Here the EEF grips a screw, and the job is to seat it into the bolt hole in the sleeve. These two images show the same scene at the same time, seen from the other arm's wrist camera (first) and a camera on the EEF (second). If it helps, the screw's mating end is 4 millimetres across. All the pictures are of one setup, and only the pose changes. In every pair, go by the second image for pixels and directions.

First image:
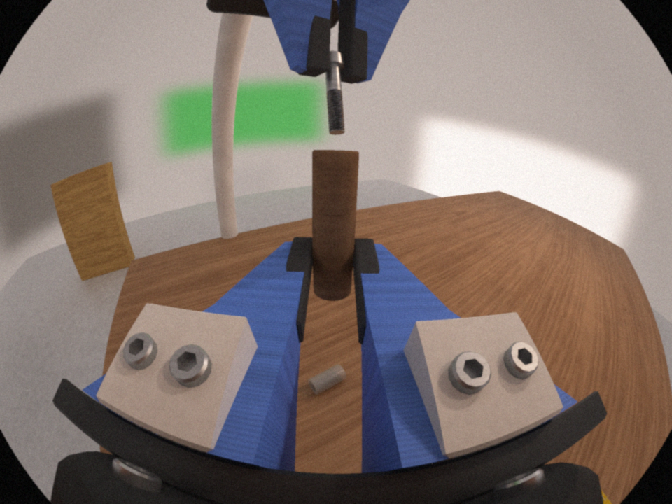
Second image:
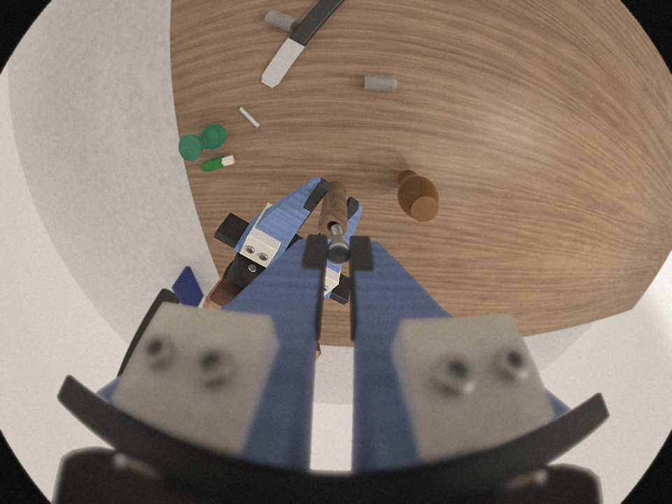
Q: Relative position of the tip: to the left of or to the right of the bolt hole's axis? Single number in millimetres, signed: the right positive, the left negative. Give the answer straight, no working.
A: 1.2
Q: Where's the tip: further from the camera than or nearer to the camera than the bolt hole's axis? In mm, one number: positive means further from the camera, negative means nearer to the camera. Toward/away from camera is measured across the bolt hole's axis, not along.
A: -1.8
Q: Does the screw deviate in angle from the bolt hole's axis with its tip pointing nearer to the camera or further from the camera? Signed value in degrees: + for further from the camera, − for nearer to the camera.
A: 13.8
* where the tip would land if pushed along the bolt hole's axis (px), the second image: (336, 223)
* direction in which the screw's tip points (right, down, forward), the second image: [-0.03, -0.37, 0.93]

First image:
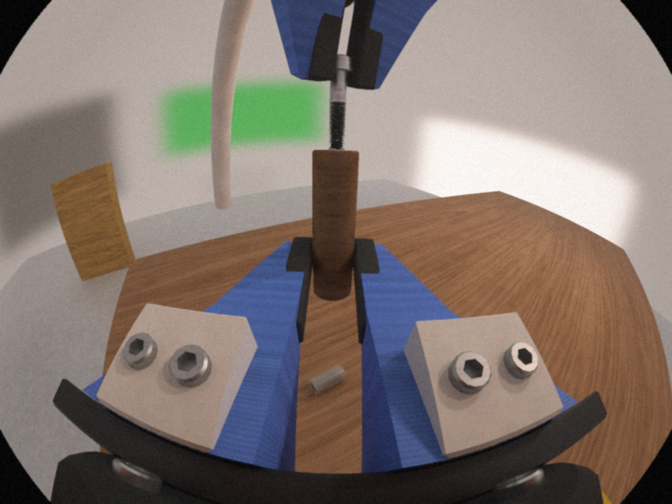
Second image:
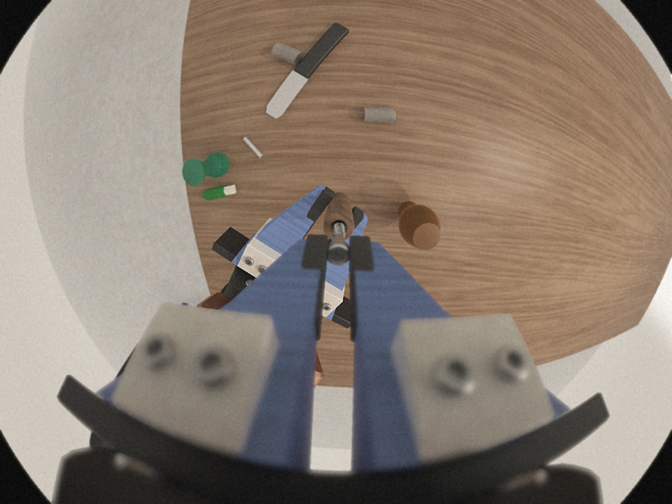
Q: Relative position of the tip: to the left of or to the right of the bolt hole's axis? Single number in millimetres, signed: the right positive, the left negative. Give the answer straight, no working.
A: 0.1
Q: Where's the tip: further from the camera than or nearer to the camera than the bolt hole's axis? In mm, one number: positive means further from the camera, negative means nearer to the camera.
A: 0.1
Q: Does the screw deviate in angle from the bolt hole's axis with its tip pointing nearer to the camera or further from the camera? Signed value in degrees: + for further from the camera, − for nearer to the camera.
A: 0.1
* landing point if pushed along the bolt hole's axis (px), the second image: (339, 227)
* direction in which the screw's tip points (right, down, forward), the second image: [0.02, -0.41, 0.91]

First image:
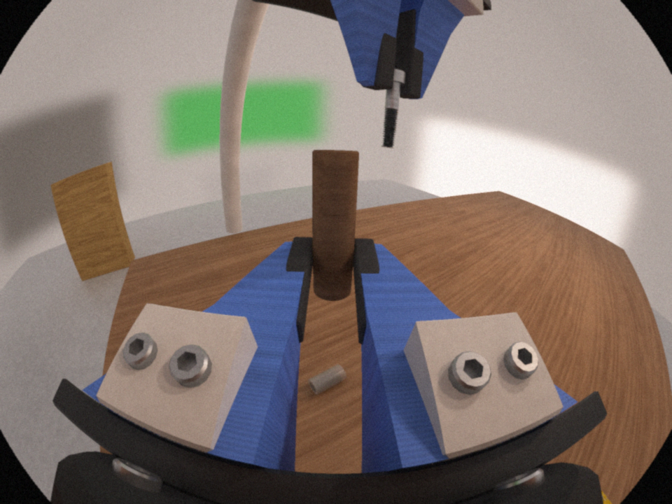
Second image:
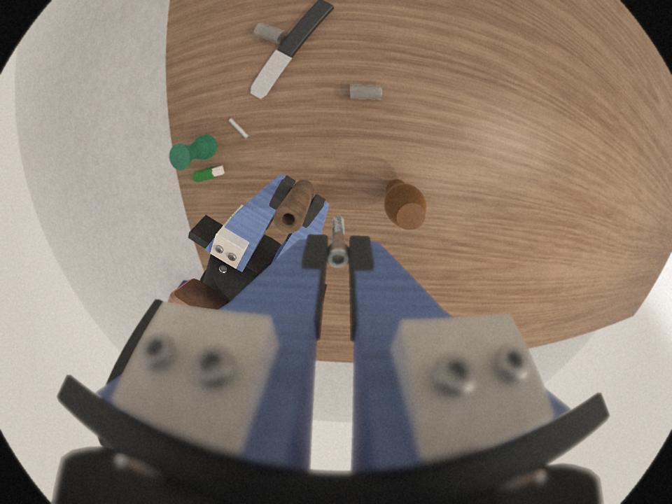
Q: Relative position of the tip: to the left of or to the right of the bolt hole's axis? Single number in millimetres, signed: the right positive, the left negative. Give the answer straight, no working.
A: 17.1
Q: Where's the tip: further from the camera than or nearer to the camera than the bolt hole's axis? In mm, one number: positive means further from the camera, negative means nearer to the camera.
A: -5.9
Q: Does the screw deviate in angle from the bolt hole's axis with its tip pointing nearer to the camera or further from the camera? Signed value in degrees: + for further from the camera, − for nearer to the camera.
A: -2.4
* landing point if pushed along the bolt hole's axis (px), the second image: (338, 218)
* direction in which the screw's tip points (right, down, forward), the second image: [0.01, -0.56, 0.83]
